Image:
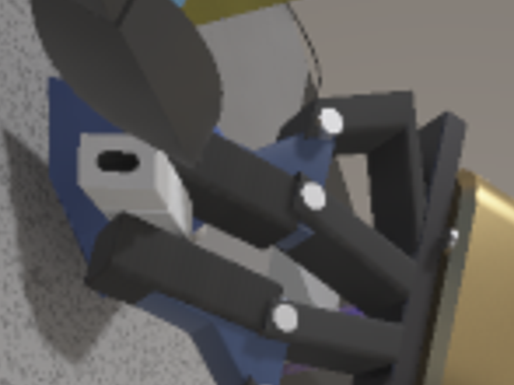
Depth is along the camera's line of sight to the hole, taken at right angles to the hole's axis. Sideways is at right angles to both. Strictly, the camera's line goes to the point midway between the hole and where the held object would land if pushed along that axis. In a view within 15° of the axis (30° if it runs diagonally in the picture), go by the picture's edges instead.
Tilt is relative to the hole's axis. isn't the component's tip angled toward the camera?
no

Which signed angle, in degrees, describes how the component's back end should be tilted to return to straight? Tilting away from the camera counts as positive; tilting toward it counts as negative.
+3°

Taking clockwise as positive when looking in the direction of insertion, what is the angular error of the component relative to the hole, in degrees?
27°

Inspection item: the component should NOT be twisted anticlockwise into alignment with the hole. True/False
False

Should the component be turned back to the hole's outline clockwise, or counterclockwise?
counterclockwise

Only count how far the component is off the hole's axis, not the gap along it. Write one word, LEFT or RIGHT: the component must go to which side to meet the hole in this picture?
LEFT

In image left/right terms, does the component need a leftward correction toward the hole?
Yes

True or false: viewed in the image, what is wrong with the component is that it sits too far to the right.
True
